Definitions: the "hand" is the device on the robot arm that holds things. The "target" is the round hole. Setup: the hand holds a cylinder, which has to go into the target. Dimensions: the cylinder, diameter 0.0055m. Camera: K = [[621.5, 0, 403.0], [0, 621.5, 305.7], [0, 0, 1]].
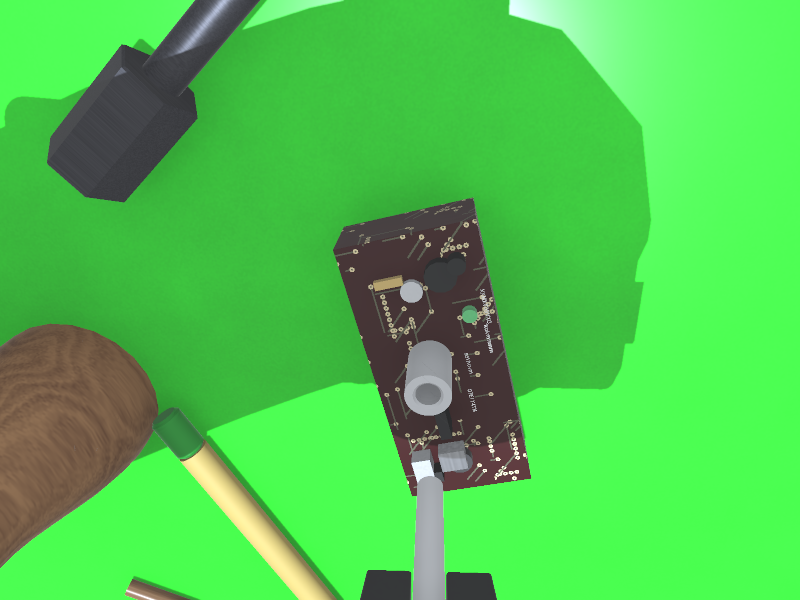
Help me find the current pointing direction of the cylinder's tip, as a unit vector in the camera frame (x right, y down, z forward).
[0.05, -0.38, 0.93]

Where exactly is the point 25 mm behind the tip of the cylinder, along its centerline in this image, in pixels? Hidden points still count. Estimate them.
(429, 575)

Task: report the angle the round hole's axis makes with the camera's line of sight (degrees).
34°

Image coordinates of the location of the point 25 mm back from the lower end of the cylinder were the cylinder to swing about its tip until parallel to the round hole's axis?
(426, 582)

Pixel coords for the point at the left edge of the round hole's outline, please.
(415, 395)

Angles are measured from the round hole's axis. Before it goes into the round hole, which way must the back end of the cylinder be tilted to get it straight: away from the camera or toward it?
The back end must be tilted 4° away from the camera.

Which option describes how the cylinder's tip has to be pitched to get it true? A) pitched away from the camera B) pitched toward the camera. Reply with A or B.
B

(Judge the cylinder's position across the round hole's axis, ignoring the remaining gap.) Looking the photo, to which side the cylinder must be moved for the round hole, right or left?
Left

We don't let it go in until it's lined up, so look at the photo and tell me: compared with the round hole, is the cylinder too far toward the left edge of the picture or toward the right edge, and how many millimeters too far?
Toward the right edge, 1.3 mm

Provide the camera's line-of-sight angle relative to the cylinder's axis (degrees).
38°

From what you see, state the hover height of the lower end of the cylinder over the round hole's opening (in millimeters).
13.0 mm

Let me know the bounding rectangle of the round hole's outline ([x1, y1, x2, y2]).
[415, 385, 440, 406]

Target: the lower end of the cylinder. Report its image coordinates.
(430, 484)

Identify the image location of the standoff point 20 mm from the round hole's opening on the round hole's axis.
(425, 454)

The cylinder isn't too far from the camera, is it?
Yes, it is.

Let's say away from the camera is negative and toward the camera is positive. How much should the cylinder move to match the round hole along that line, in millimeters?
+13.8 mm

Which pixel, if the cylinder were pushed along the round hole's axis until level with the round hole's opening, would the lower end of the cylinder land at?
(431, 445)
